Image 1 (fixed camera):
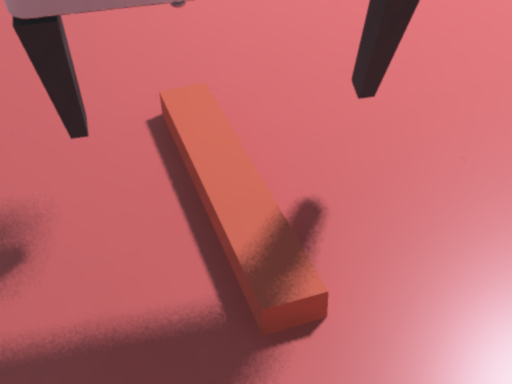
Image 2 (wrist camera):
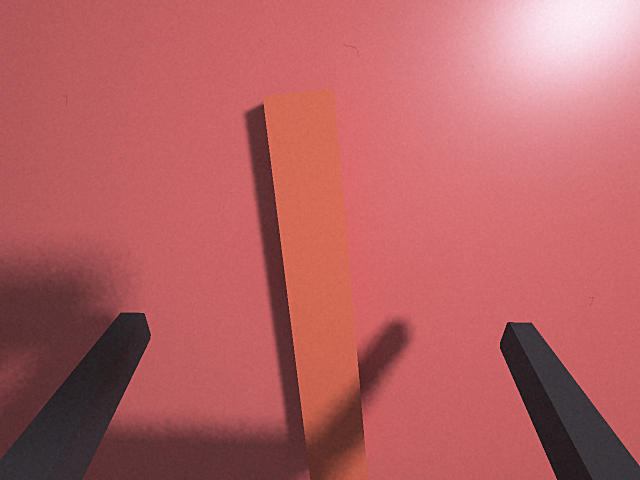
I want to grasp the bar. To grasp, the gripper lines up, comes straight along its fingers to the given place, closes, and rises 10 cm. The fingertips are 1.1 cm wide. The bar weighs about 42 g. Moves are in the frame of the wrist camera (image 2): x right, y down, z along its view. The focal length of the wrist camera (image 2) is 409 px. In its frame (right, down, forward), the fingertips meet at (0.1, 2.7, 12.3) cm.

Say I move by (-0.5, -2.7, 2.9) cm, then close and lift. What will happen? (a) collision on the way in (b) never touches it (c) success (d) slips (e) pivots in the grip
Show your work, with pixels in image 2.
Open fingertips: (167, 236) and (454, 243)
Their height above the table: 0.7 cm
Way in: clear.
The fingers overlap it by 0.9 cm from their tips.
Width at the pads: 2.5 cm
Once gripped, the pads press on it about 10° from head-on.
Weight: about 42 g
Center of mass: (321, 301)
The pads can hold that.
Answer: c
